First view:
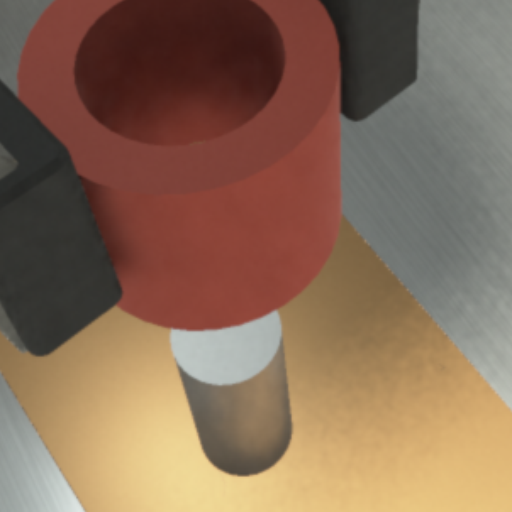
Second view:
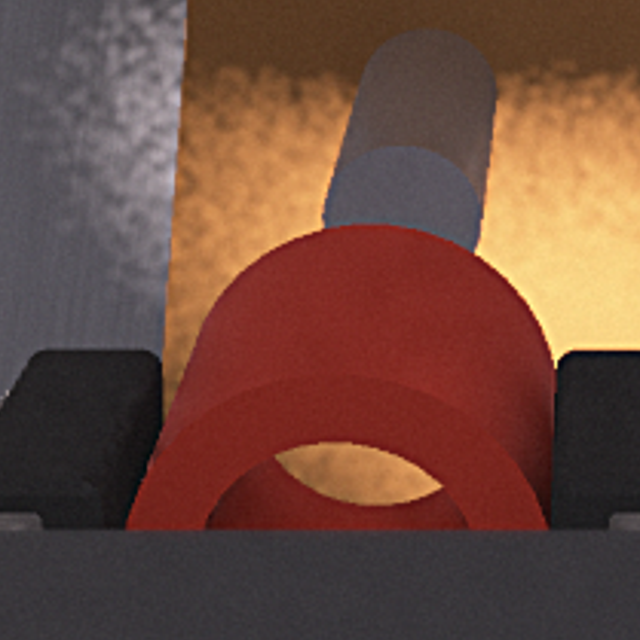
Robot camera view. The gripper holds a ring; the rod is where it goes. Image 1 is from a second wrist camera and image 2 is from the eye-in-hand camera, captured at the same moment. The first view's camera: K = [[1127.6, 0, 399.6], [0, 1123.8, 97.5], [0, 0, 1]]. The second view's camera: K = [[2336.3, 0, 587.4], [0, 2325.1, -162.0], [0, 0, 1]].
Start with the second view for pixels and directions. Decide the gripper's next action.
It's lined up and straight, so guide it straight on.
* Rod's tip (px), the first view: (226, 332)
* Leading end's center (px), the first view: (209, 211)
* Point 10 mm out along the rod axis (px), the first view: (216, 285)
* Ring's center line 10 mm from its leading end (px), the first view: (196, 141)
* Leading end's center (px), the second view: (373, 394)
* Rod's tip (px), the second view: (402, 221)
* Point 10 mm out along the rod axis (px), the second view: (389, 280)
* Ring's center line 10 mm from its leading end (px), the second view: (356, 478)
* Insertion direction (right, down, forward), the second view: [0.00, -0.22, 0.98]
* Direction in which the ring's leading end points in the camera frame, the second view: [0.00, -0.22, 0.98]
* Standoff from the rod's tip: 24.2 mm
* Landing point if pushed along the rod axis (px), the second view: (405, 235)
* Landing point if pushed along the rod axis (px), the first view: (234, 338)
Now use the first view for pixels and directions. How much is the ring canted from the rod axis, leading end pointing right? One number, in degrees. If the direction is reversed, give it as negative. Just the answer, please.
0
